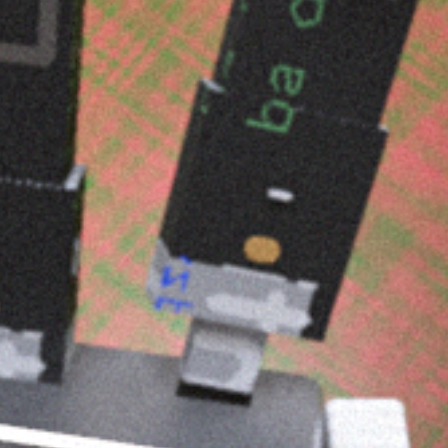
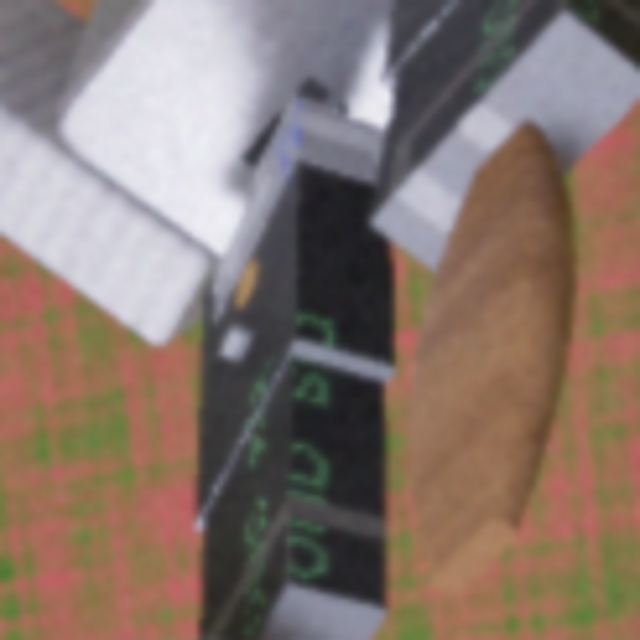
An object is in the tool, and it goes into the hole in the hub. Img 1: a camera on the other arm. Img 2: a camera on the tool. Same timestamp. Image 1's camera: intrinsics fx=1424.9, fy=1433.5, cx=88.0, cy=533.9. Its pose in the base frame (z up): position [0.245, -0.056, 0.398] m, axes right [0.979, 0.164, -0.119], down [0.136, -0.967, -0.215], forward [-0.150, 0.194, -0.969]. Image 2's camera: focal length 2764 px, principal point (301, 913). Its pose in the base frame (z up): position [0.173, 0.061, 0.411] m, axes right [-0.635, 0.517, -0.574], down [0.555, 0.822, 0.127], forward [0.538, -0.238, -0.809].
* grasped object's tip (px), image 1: (214, 381)
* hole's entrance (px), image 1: (214, 393)
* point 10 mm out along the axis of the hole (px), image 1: (227, 293)
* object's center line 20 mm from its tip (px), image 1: (277, 163)
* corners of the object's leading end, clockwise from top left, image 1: (177, 369), (244, 382), (251, 393), (183, 380)
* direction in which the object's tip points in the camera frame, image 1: [-0.23, 0.88, 0.41]
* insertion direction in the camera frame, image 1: [-0.07, 0.81, 0.58]
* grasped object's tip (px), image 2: (295, 140)
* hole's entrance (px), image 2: (295, 133)
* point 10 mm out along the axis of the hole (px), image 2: (278, 214)
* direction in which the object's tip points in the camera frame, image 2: [0.01, -0.83, 0.55]
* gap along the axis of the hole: 1.1 mm
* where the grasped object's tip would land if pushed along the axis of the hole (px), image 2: (297, 131)
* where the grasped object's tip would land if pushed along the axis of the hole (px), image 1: (212, 392)
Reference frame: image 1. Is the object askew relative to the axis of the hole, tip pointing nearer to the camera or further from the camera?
nearer
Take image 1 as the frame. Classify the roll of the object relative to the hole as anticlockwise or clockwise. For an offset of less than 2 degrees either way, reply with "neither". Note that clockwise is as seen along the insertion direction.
anticlockwise
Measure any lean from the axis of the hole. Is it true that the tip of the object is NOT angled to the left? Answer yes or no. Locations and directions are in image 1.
no
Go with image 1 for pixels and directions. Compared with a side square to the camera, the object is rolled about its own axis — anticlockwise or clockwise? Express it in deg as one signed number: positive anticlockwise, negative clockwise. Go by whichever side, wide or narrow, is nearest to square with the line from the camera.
17
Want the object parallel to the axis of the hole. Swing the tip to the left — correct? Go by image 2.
no
